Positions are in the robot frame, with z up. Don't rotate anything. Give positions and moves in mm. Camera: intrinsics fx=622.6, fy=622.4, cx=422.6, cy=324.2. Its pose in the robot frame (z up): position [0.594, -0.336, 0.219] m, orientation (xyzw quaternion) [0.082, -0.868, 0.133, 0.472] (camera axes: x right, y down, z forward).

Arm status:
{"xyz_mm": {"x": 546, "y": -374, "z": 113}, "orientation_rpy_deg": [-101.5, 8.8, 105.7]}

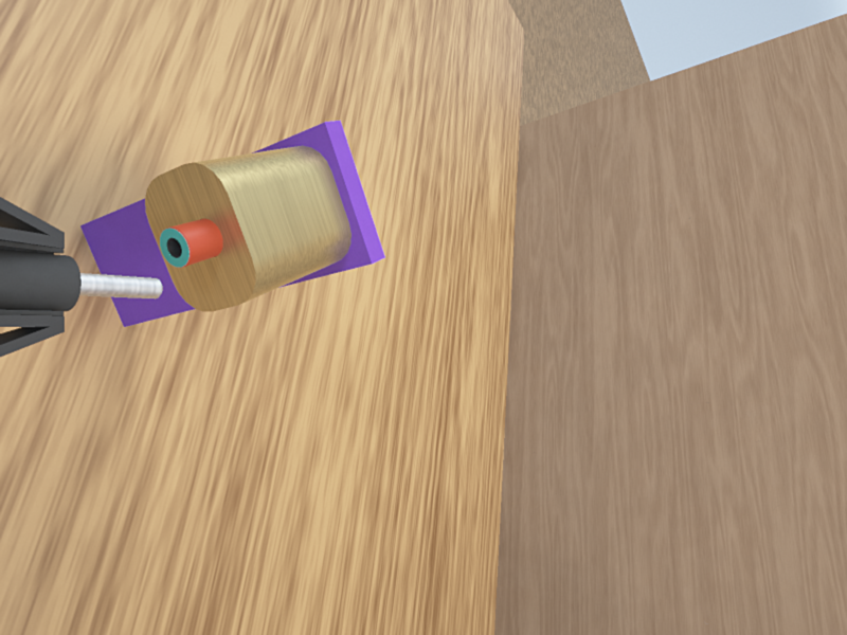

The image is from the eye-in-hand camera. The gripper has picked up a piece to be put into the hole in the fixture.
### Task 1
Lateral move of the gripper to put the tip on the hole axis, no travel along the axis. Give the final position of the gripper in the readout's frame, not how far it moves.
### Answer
{"x": 550, "y": -380, "z": 107}
